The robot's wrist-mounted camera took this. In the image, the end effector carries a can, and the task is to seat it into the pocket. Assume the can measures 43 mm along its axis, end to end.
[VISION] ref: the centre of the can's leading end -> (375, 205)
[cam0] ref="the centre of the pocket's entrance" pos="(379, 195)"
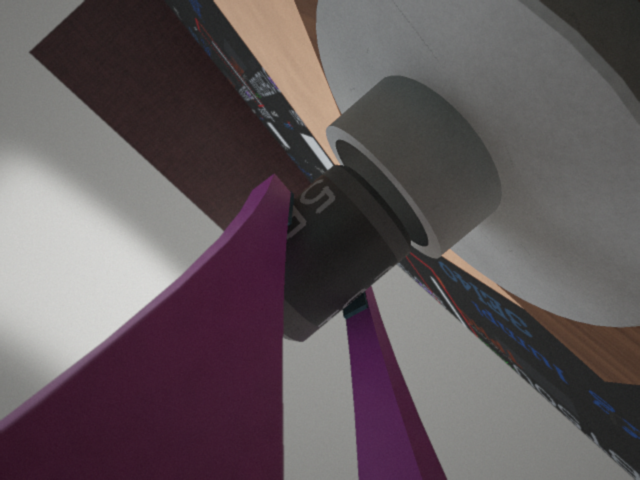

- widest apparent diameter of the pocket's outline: 138 px
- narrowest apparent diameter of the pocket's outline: 29 px
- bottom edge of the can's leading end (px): (408, 243)
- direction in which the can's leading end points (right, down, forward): [0.76, -0.65, -0.04]
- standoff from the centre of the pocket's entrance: 2.5 mm
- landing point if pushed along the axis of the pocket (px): (381, 199)
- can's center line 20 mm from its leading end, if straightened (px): (323, 249)
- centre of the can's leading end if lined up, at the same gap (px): (372, 200)
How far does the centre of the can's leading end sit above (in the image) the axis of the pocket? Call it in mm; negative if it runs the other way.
-1.6
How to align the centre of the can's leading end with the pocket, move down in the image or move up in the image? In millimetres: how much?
1.6 mm up
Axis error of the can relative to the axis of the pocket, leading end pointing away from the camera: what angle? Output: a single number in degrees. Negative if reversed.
0.0
